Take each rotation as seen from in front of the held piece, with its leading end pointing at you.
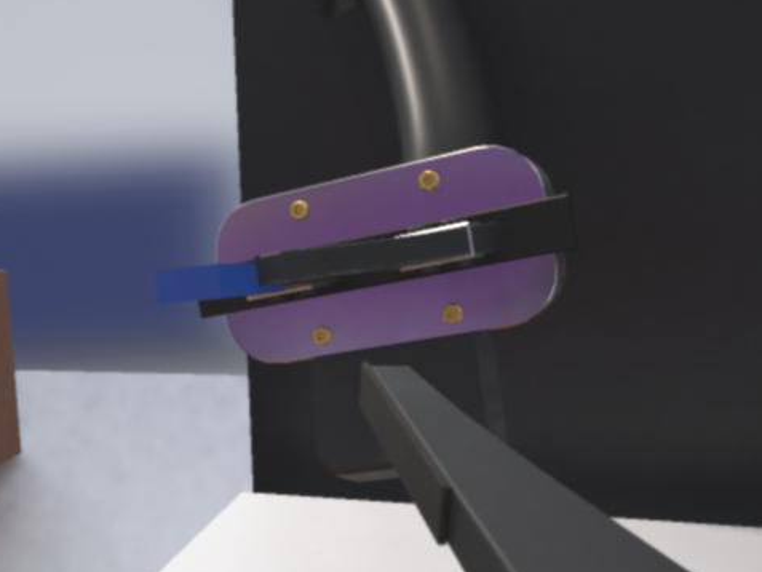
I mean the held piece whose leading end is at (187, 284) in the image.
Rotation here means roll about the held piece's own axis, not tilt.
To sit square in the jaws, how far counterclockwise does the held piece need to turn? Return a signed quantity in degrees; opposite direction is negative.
5.6

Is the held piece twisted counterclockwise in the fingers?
no
